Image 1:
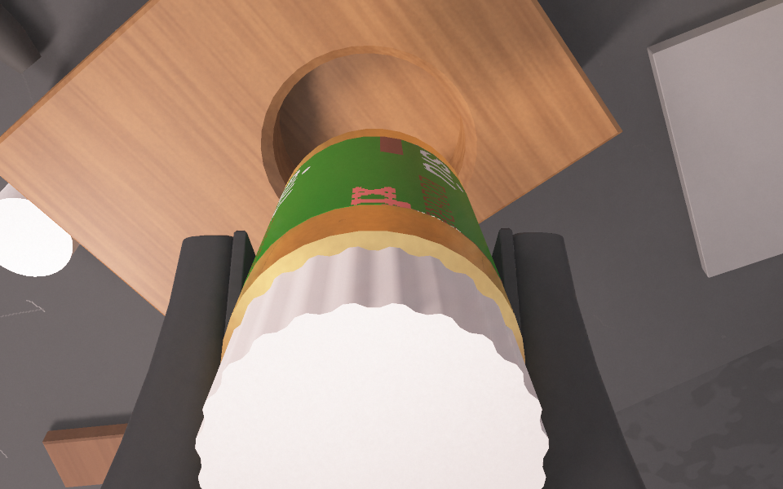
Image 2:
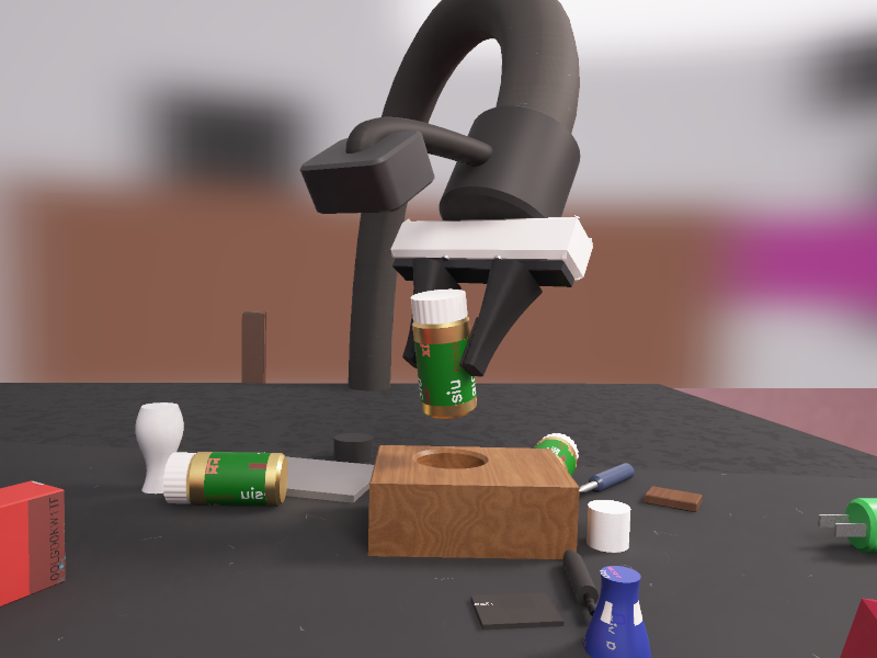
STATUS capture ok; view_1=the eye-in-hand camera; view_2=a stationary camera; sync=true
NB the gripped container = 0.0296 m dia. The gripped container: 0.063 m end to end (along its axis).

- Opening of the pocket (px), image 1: (369, 152)
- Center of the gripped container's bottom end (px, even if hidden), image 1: (374, 218)
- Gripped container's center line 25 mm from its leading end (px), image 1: (374, 280)
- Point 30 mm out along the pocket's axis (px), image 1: (366, 234)
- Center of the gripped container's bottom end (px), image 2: (449, 409)
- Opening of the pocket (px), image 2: (450, 458)
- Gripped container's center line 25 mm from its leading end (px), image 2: (445, 364)
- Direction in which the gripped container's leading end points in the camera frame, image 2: [0.10, 0.97, 0.23]
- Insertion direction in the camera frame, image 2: [-0.03, 1.00, 0.07]
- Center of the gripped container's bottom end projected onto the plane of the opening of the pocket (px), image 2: (448, 458)
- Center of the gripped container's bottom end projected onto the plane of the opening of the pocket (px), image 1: (375, 149)

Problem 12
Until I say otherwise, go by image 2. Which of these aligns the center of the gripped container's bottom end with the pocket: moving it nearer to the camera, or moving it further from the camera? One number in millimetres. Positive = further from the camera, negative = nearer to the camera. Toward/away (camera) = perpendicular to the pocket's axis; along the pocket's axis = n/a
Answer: 0

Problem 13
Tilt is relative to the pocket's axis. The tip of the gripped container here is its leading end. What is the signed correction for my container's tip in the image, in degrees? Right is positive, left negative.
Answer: -7.0°

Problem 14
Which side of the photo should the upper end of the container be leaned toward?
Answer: The right.

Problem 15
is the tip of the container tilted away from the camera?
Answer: yes

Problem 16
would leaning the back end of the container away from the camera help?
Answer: yes

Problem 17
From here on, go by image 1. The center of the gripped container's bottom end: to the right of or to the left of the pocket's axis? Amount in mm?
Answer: 1 mm right

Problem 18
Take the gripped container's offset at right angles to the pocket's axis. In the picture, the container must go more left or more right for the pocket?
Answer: More left
